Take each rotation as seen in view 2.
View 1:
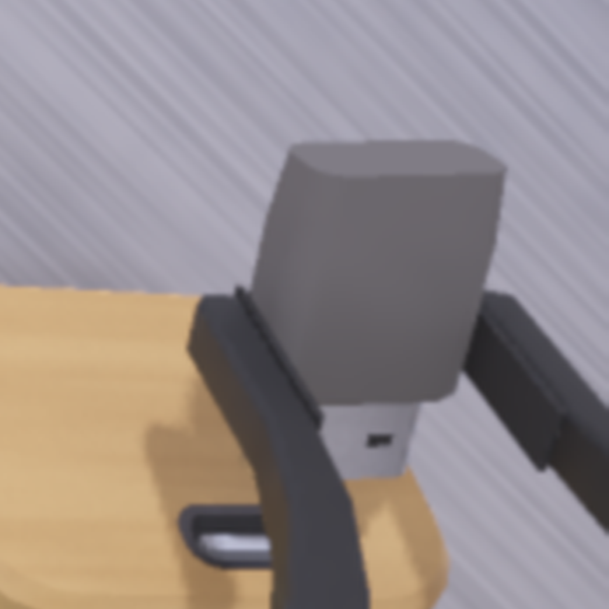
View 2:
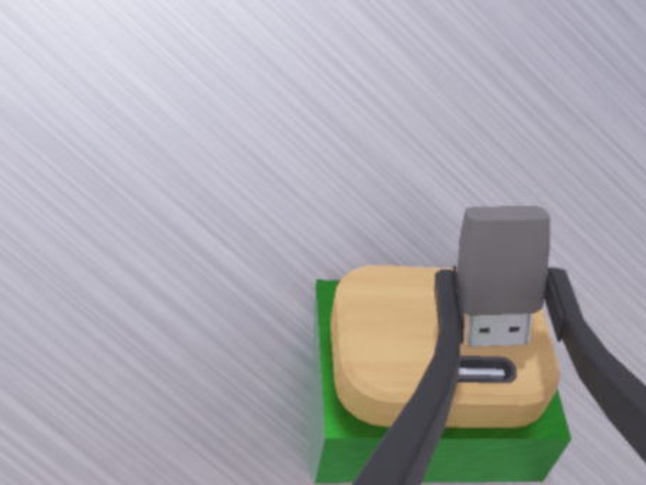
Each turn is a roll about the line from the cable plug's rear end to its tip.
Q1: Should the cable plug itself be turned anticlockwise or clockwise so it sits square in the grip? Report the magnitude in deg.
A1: 5° clockwise
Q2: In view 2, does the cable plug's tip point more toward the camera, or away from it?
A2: Away
